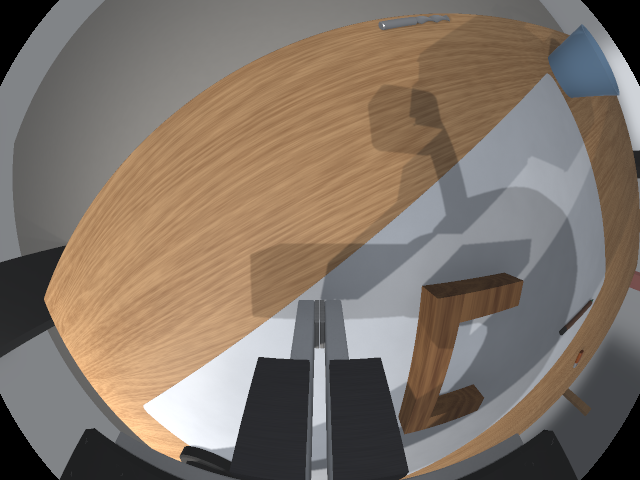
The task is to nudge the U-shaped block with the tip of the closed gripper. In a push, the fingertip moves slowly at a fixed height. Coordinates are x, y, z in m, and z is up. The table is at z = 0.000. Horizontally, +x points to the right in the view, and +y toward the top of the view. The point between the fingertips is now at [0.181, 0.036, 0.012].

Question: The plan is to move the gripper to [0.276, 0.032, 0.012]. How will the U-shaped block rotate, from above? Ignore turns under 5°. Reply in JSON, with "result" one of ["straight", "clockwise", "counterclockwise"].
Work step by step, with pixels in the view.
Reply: The push goes from [319, 313] to [465, 308].
In the view, it goes mostly right.
The center of mass is at [447, 367].
The push's line passes above the center of mass.
Pushing right, above the center of mass, turns it clockwise.
Answer: {"result": "clockwise"}

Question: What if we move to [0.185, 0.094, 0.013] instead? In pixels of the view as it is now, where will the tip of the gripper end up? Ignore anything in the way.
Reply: [328, 206]

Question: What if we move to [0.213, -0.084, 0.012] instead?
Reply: [357, 429]

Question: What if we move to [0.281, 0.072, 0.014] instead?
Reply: [481, 248]
